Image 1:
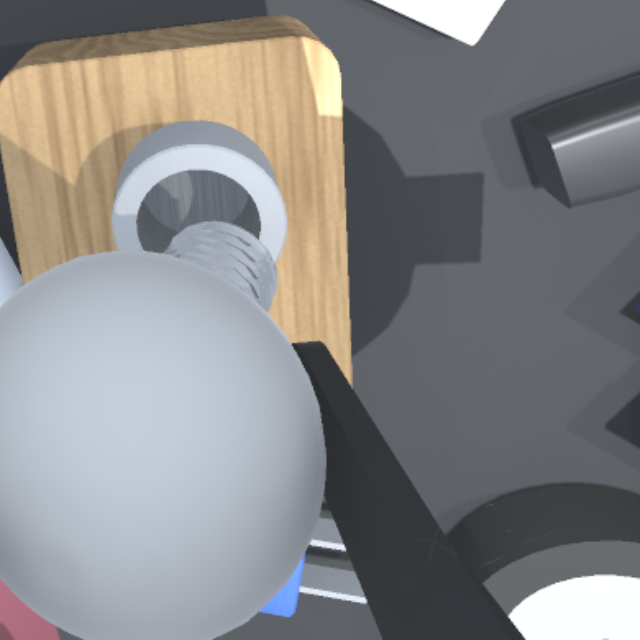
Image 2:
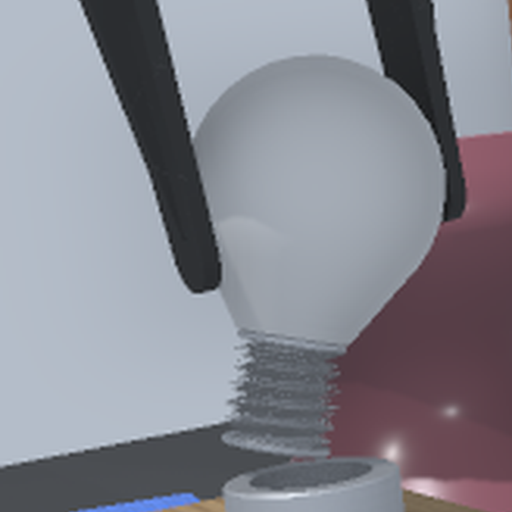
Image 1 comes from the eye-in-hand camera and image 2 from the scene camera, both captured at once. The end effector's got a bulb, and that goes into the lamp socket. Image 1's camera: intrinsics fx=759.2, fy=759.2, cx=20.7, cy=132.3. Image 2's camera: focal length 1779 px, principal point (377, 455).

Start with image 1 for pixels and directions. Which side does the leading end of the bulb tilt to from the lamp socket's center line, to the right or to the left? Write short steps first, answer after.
Leading end at (220, 270)
50 mm back along its center line: (92, 504)
If it were straight, that would be at (253, 538)
The difference has a component of 159.3 px to the left
At about 11.17 px/mm, that's 159.3 / 11.17 = 14.3 mm
Its back end leans asin(14.3 / 50) = 17° that way, so its leading end points to the right
=> Right
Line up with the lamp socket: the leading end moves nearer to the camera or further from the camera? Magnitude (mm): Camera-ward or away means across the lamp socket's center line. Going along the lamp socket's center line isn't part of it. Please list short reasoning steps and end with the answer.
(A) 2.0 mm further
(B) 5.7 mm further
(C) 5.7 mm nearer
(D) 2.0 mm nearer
Image 1: leading end at (220, 270), lamp socket at (197, 226)
Image 2: leading end at (275, 449), lamp socket at (310, 475)
Let g be the gap along the axis, d the offset away from image 1's camera, and s the offset to the right in image 1
s ≈ 2.8 mm
In image 1 it looks 6.7 mm out along the axis: 0.41 g + 0.91 d - 0.03 s = 6.7
In image 2 it looks 4.5 mm out along the axis: 0.98 g + 0.17 d - 0.07 s = 4.5
Solving: g = 3.8 mm, d = 5.7 mm
=> C
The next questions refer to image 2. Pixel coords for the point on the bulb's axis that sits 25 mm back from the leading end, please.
(300, 283)
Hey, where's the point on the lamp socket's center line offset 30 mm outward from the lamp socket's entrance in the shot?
(285, 272)
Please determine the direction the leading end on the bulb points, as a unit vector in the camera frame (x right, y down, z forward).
[-0.16, 0.99, 0.07]
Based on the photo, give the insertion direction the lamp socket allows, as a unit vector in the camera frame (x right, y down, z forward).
[0.11, 0.98, 0.18]
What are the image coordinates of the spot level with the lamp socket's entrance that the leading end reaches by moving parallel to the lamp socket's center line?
(278, 474)
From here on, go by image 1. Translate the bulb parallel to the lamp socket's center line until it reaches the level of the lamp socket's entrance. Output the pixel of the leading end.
(219, 259)
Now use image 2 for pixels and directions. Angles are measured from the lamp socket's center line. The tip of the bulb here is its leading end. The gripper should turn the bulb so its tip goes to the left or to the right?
So the tip goes to the right.
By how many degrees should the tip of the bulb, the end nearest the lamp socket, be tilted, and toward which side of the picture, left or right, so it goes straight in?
16° to the right
